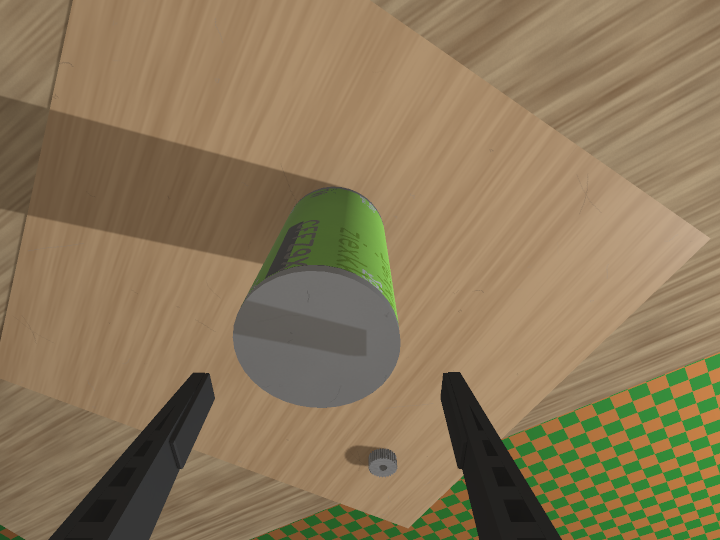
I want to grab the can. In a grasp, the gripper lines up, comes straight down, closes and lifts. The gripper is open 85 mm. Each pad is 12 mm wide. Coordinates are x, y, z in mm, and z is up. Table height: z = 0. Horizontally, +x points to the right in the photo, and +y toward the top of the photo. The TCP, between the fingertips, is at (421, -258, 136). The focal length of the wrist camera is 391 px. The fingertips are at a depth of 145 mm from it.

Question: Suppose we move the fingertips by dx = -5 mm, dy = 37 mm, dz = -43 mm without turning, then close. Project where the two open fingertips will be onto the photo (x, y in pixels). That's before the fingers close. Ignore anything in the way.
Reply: (221, 248) and (418, 247)

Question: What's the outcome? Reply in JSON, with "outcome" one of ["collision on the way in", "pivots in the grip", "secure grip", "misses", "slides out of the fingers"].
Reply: {"outcome": "slides out of the fingers"}
